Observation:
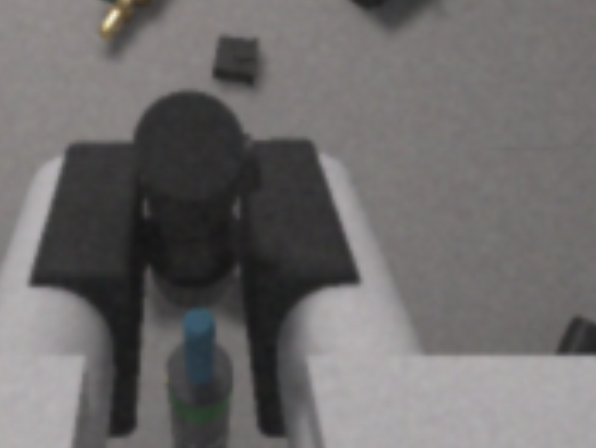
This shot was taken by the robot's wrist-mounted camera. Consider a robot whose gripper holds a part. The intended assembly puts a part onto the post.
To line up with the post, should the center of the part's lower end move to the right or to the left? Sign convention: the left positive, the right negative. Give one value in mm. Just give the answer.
-0.8
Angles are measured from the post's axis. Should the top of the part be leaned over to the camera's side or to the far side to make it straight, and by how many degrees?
To the far side, 14 degrees.
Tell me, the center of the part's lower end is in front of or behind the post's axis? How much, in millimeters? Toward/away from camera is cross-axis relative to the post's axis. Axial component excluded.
behind, 1.5 mm
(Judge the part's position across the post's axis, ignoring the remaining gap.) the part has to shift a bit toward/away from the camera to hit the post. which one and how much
toward, 1.5 mm
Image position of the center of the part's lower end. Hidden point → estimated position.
(192, 265)
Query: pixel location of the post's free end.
(198, 323)
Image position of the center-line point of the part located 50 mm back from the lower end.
(190, 190)
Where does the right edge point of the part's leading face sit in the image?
(234, 265)
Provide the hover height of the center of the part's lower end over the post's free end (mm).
21.0 mm
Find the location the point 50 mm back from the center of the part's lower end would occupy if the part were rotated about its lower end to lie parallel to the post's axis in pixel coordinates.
(188, 85)
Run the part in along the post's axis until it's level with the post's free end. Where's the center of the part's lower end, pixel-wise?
(194, 314)
